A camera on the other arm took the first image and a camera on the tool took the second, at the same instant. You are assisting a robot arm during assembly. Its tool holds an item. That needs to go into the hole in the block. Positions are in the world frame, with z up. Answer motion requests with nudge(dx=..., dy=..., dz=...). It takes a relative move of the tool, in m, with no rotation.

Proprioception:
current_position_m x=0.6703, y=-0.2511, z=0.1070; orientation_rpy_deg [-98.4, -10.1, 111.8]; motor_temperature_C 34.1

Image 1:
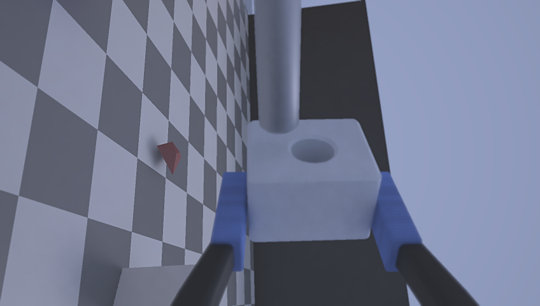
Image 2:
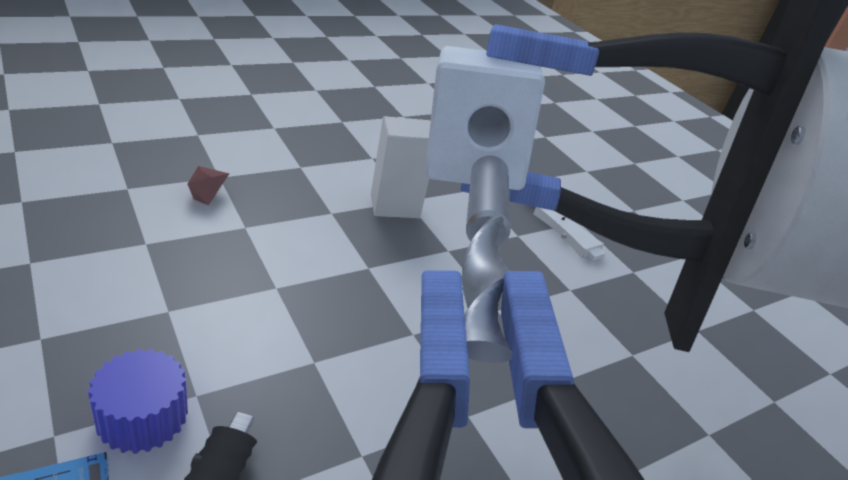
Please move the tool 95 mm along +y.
nudge(dx=0.0000, dy=0.0950, dz=0.0000)
